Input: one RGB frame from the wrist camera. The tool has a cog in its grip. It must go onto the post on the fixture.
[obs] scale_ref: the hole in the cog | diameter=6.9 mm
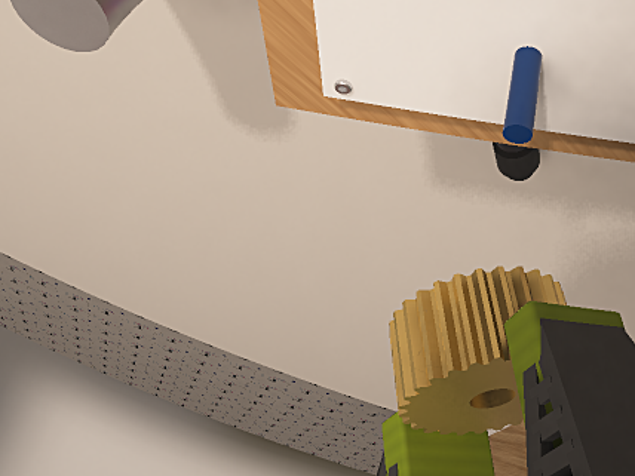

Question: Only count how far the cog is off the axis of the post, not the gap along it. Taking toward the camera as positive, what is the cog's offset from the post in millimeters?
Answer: 6.6 mm
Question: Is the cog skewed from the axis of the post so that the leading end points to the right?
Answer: no
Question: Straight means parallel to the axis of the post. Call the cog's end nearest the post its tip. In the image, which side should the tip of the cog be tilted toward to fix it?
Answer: Right
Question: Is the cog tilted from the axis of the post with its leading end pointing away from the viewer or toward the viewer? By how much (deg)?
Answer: 5.6 degrees away
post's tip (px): (517, 134)
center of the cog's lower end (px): (476, 315)
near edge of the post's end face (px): (519, 124)
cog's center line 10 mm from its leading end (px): (487, 371)
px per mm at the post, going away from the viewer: 3.2
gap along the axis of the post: 42.3 mm
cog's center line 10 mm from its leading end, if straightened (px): (464, 373)
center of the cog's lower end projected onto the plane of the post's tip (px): (514, 112)
